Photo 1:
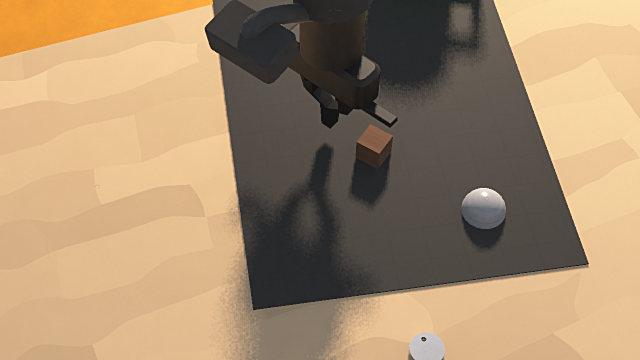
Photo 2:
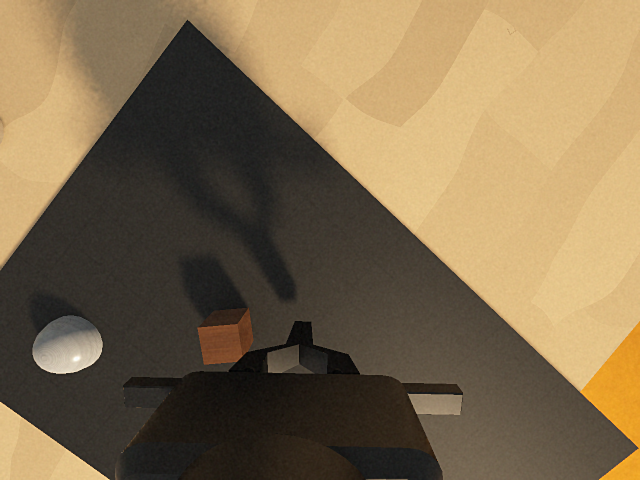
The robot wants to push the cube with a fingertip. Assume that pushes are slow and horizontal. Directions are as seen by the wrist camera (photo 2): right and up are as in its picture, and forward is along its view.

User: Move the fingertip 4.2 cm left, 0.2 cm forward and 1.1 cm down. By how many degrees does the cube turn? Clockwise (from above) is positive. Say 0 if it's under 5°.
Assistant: 22

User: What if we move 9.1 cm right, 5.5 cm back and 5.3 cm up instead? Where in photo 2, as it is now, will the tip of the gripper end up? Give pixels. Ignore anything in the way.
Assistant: [521, 243]

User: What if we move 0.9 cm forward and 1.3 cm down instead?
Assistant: [303, 345]

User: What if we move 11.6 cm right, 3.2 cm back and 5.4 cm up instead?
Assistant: [536, 241]

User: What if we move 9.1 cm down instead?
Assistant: [302, 478]
